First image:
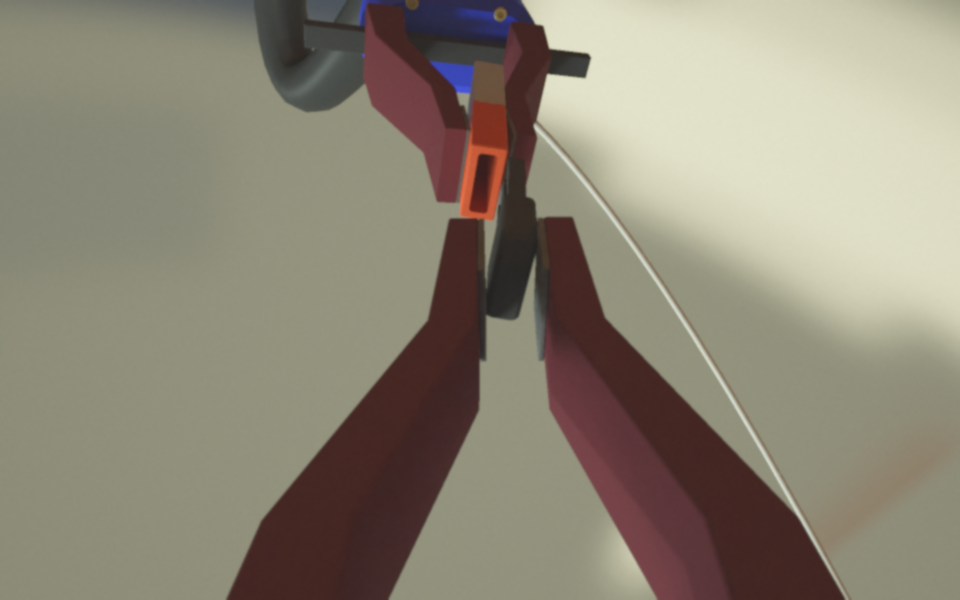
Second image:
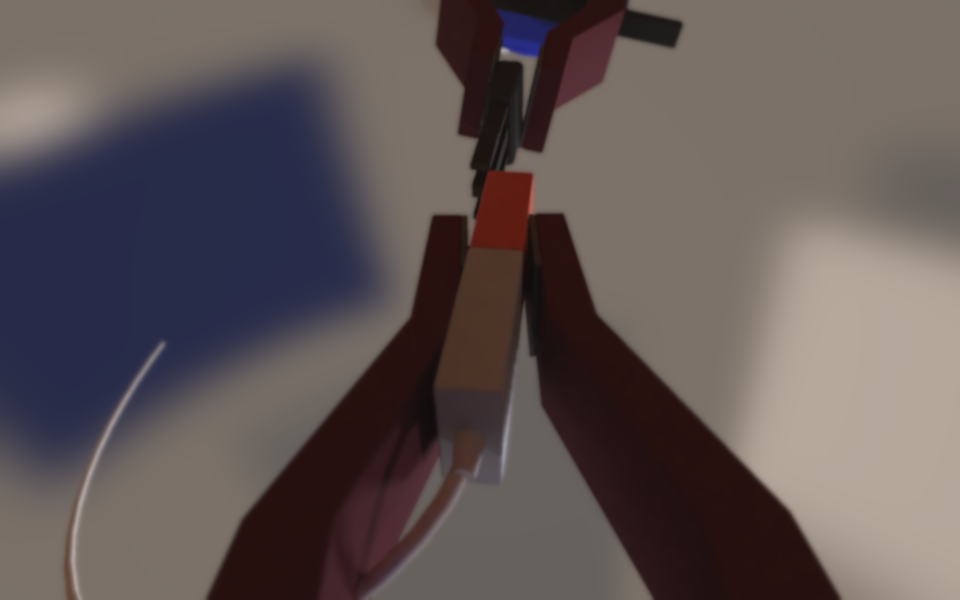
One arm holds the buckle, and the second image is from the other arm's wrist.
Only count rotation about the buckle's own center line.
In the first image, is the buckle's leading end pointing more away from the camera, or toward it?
away
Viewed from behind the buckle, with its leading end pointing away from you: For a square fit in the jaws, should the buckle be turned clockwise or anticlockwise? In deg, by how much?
11° anticlockwise
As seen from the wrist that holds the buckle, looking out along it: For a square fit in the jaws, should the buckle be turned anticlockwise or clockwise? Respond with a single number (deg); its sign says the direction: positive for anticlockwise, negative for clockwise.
11
